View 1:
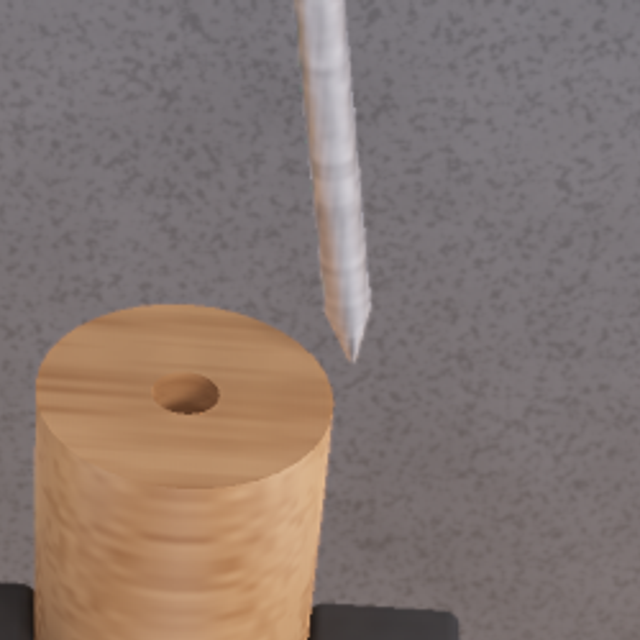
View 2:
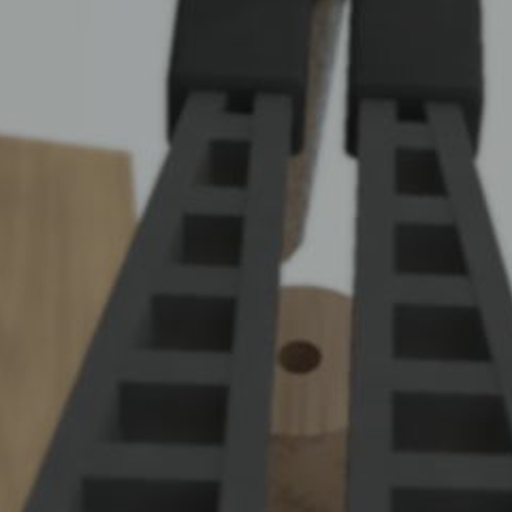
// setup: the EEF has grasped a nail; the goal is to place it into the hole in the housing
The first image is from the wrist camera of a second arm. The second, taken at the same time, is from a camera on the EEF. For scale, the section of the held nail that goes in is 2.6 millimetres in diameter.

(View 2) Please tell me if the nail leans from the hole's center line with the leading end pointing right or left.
Left
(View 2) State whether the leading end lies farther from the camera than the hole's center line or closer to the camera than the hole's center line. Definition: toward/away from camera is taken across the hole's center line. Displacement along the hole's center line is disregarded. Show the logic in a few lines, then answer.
View 2: leading end at x=285, y=261, hole at x=299, y=357
View 1: leading end at x=352, y=360, hole at x=185, y=393
Let g be the gap along the axis, d the offset away from view 2's camera, and s the offset to the right in view 2
s ≈ -1.5 mm
In view 2 it looks 8.2 mm out along the axis: 0.64 g + 0.76 d = 8.2
In view 1 it looks 9.1 mm across the axis (right is positive): 1.0 d + 0.02 s = 9.1
Solving: g = 2.0 mm, d = 9.1 mm
=> Farther
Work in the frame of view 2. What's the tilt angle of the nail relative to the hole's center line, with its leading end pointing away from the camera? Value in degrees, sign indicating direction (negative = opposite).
10
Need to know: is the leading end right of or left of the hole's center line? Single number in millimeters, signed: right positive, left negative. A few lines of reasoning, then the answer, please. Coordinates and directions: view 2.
Leading end at x=285, y=261, hole at x=299, y=357
Gap along the axis ≈ 1.8 mm
Pushed straight in, it lands at x=285, y=276
Its miss has a component of 17.5 px left
Scale that way ≈ 11.75 px/mm
Offset = 17.5 / 11.75 = 1.5 mm
=> -1.5
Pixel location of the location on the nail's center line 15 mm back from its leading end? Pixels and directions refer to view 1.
x=331, y=138
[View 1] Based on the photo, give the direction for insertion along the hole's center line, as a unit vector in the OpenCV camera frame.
[-0.12, 0.70, 0.70]
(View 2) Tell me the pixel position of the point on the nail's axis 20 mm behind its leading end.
x=308, y=124
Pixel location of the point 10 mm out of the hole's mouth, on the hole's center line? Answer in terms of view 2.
x=303, y=276
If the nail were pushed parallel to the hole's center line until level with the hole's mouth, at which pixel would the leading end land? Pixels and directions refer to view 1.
x=349, y=386
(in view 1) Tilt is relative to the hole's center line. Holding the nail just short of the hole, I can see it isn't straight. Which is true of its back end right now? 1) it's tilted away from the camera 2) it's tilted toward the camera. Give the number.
2
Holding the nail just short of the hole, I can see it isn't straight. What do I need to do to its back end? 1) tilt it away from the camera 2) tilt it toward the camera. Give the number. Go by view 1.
1
